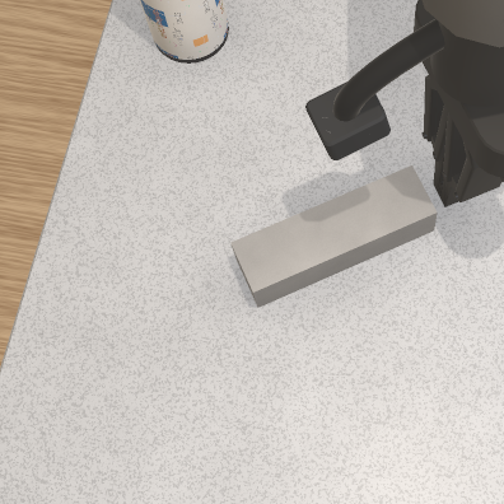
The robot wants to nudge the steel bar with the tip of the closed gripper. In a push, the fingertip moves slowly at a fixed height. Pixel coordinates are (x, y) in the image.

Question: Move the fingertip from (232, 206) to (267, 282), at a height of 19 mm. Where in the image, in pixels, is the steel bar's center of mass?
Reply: (335, 236)

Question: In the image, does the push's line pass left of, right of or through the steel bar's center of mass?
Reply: Left of it

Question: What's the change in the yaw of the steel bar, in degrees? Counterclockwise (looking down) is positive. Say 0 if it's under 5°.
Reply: 29
